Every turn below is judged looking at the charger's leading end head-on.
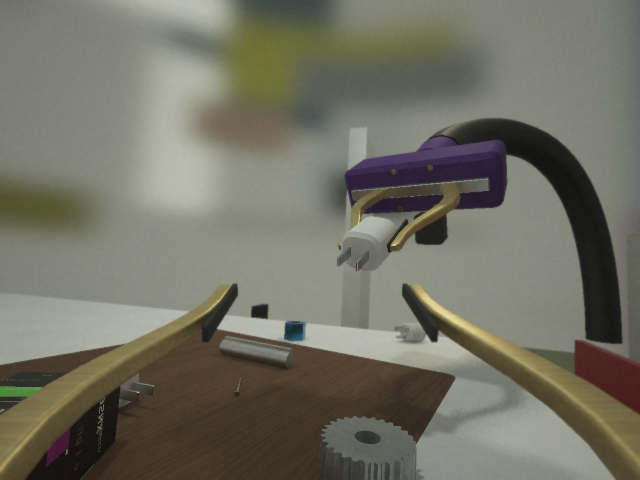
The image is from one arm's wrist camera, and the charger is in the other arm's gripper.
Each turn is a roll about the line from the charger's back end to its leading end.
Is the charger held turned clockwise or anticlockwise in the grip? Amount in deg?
Clockwise, 11.1°
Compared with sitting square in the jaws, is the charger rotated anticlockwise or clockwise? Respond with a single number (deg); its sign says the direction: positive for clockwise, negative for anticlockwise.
11.1
